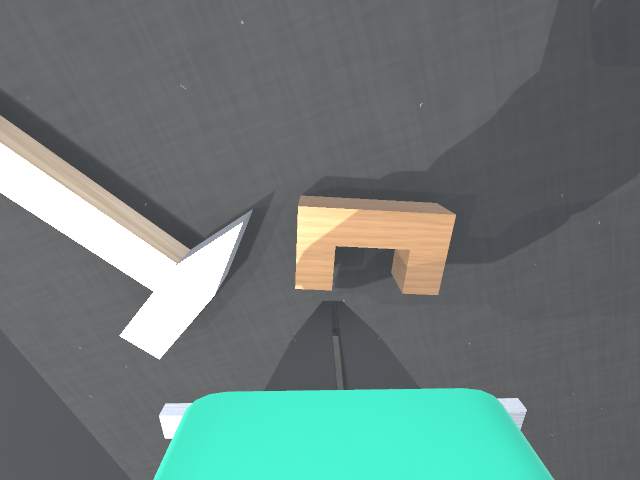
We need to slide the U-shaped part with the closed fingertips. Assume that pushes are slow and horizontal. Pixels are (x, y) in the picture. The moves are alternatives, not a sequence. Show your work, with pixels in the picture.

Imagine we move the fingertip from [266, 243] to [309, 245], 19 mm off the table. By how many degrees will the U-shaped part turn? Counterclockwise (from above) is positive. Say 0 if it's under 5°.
Center of mass: [368, 238]
Looking along the push, its line passes 4 mm right of the center of mass.
That leaves almost no lever to turn it.
Answer: 0

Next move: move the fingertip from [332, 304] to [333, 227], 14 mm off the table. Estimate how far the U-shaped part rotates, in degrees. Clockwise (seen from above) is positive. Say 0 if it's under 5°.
Center of mass: [368, 238]
Looking along the push, its line passes 21 mm left of the center of mass.
Pushing on the left turns it clockwise.
Answer: 34

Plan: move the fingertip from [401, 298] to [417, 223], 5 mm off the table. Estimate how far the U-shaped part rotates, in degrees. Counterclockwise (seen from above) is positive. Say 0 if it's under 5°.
Center of mass: [368, 238]
Looking along the push, its line passes 30 mm right of the center of mass.
Pushing on the right turns it counterclockwise.
Answer: 37

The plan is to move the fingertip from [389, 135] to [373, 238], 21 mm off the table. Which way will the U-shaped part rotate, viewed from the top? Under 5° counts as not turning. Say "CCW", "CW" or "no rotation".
Center of mass: [368, 238]
Looking along the push, its line passes 1 mm left of the center of mass.
That leaves almost no lever to turn it.
Answer: no rotation

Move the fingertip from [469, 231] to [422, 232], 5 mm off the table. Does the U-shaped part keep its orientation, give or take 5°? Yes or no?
Center of mass: [368, 238]
Looking along the push, its line passes 1 mm right of the center of mass.
That leaves almost no lever to turn it.
Answer: Yes
